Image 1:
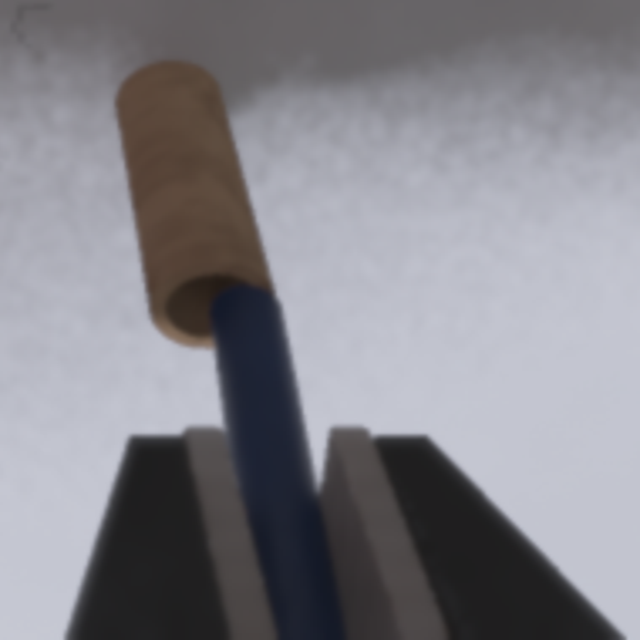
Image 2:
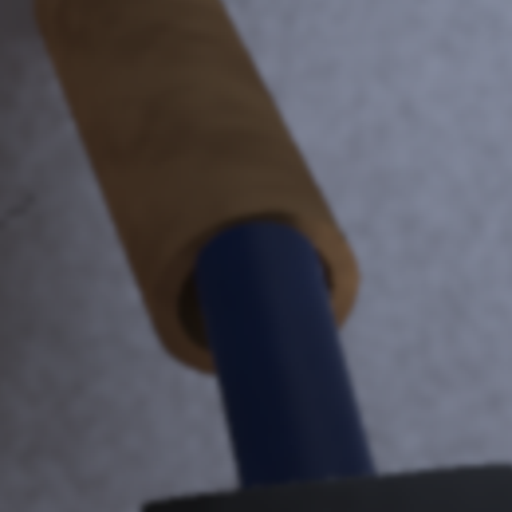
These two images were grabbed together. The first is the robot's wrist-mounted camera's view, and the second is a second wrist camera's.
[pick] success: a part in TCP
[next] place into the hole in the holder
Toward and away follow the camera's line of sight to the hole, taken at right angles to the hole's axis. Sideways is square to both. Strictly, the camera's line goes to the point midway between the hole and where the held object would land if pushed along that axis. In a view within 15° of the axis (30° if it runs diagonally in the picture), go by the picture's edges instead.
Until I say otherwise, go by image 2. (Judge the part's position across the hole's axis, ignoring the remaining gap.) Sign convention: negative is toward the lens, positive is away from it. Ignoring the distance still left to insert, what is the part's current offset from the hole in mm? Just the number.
-2

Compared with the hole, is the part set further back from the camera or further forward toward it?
Further forward

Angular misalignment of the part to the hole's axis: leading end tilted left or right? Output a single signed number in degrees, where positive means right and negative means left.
9
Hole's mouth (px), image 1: (213, 306)
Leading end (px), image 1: (246, 313)
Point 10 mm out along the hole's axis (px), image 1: (238, 424)
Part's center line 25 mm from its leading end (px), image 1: (295, 622)
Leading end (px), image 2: (256, 265)
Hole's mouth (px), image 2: (255, 296)
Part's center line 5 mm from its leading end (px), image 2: (278, 359)
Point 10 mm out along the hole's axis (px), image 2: (334, 471)
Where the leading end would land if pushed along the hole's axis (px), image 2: (251, 256)
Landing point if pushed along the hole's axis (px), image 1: (244, 307)
